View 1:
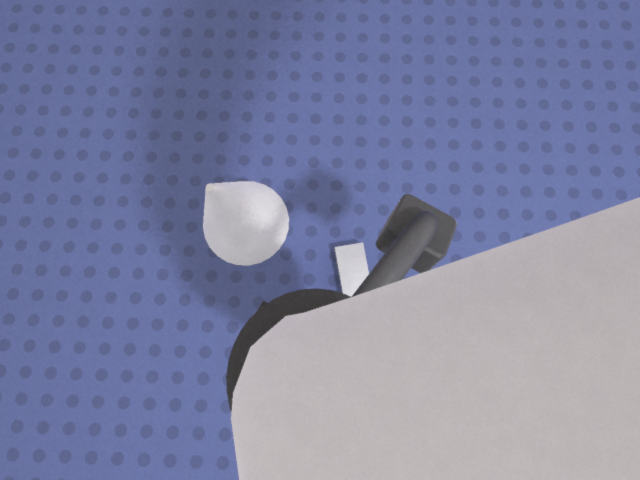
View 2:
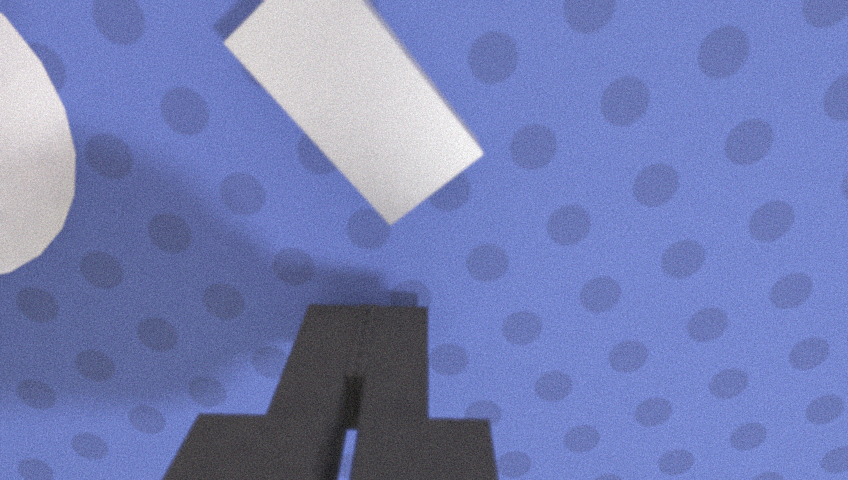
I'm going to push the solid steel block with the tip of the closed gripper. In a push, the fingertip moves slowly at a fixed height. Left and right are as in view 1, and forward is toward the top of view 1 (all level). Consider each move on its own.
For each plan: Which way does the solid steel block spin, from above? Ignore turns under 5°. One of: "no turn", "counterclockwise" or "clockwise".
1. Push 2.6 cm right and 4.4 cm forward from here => counterclockwise
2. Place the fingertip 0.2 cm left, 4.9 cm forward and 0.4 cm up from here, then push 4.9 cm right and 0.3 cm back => counterclockwise
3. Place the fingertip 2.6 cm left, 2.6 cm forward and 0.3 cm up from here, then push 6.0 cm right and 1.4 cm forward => counterclockwise
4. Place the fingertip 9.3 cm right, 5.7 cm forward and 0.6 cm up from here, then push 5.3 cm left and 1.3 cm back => clockwise
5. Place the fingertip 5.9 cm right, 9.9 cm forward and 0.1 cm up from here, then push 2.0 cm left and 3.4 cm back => counterclockwise
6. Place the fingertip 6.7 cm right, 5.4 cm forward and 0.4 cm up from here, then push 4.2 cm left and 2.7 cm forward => counterclockwise
